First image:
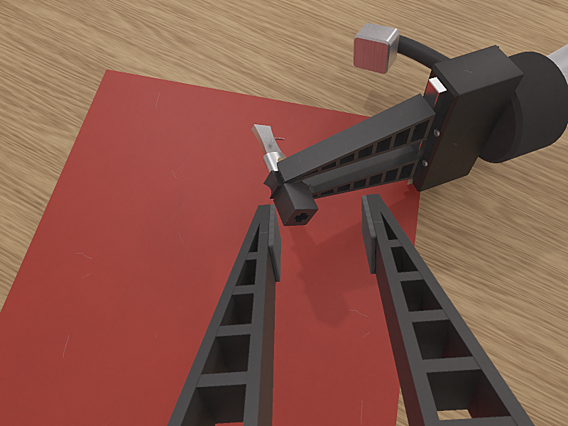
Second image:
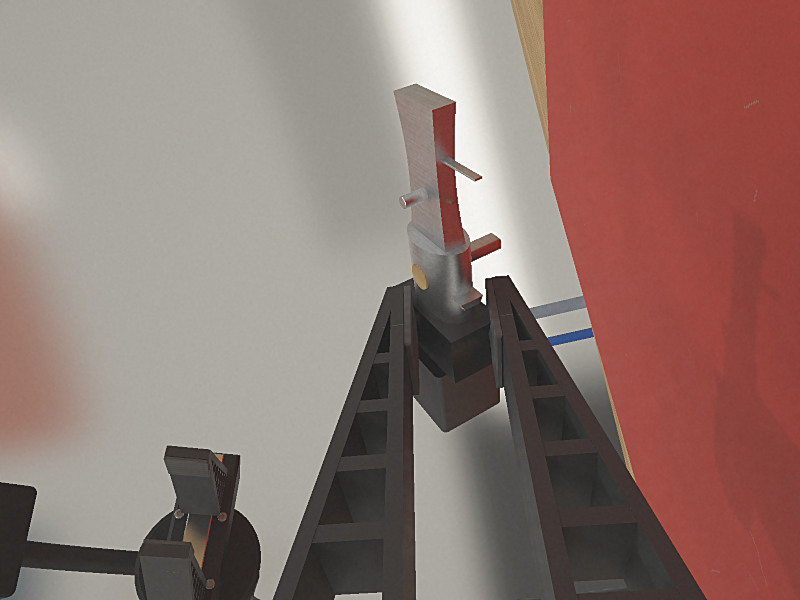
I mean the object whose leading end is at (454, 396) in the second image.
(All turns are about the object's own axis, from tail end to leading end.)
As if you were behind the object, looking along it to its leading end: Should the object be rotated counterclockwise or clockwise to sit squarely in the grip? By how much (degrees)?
Clockwise, 30°

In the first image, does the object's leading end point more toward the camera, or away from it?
Toward

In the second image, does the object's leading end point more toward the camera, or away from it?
Away

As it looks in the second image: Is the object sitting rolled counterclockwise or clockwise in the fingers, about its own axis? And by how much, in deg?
Counterclockwise, 30°
